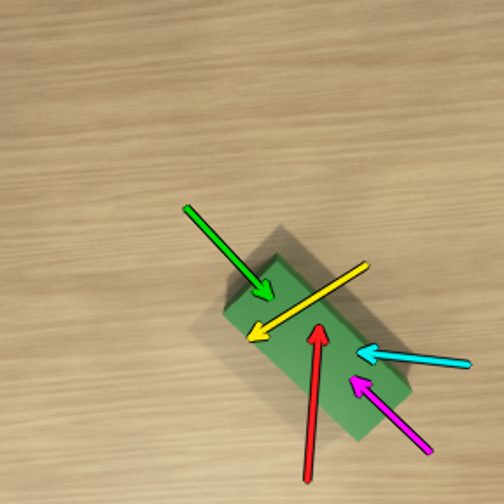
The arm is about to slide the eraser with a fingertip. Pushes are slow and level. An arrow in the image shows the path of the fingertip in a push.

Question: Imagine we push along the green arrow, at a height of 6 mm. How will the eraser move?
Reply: It slides along with almost no turn.
